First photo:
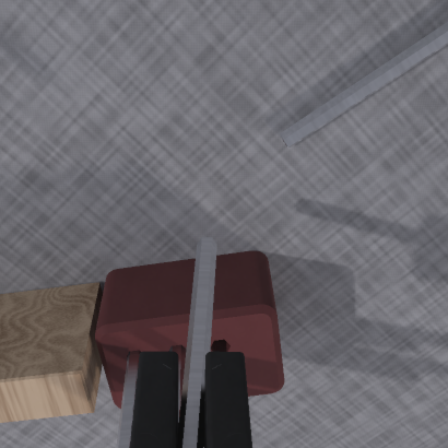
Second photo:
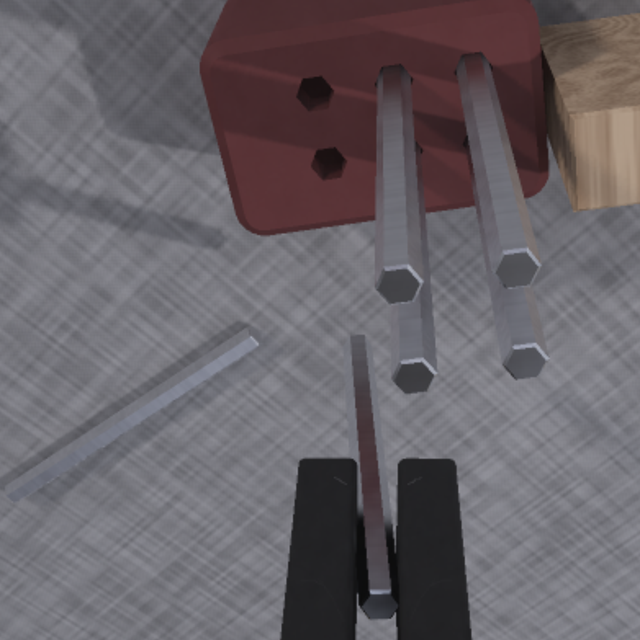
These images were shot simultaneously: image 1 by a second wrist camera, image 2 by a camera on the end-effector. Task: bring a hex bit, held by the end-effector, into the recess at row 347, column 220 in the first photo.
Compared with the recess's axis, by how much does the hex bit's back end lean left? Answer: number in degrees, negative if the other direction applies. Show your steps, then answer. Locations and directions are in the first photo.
Tip at (207, 243)
50 mm back along its center line: (195, 382)
If it were straight, that would be at (210, 364)
The difference has a component of 15.7 px left
At about 4.99 px/mm, that's 15.7 / 4.99 = 3.1 mm
Its back end leans asin(3.1 / 50) = 4° that way, so its tip points right
Answer: 4
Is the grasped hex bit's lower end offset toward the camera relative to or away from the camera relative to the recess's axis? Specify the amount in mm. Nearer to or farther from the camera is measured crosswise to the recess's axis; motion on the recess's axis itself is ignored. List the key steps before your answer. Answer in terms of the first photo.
The first photo: tip at (207, 243), recess at (220, 347)
The second photo: tip at (357, 345), recess at (328, 163)
Let g be the gap along the axis, d the offset away from the first photo's camera, and s the offset to the right in the first photo
s ≈ -2.5 mm
In the first photo it looks -26.5 mm out along the axis: 0.6 g + 0.8 d + 0.01 s = -26.5
In the second photo it looks 30.2 mm out along the axis: 0.37 g - 0.91 d + 0.16 s = 30.2
Solving: g = 0.5 mm, d = -33.4 mm
Answer: 33.4 mm toward
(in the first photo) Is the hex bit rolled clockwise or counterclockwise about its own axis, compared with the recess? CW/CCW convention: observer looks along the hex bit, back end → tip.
Clockwise
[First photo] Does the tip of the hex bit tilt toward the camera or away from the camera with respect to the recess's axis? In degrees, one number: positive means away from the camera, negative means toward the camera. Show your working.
If it were straight, the hex bit would be seen about 29° from end-on
It's seen about 34° from end-on
Its back end leans 34 - 29 = 5° away from the camera, so its tip points toward the camera
Answer: -5
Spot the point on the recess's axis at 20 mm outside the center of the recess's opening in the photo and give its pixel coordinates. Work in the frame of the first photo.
(222, 393)
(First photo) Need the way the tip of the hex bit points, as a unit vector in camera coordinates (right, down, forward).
[0.05, -0.65, 0.76]
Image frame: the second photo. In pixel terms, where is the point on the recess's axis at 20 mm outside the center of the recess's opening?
(323, 217)
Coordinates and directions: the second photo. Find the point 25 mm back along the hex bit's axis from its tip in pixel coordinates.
(363, 415)
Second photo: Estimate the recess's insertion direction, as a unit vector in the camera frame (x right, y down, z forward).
[-0.01, -0.57, 0.82]
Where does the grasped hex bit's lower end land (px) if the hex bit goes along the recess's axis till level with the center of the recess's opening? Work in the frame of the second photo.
(357, 344)
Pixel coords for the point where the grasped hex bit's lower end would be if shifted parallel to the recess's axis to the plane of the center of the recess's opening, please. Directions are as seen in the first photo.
(207, 242)
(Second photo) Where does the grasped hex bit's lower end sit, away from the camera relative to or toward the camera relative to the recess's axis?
Away
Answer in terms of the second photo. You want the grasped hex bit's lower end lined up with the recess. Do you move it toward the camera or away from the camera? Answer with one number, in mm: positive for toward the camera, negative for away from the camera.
32.8
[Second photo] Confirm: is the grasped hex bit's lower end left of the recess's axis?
No
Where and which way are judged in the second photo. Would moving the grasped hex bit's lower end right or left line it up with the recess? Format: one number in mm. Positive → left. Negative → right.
6.6
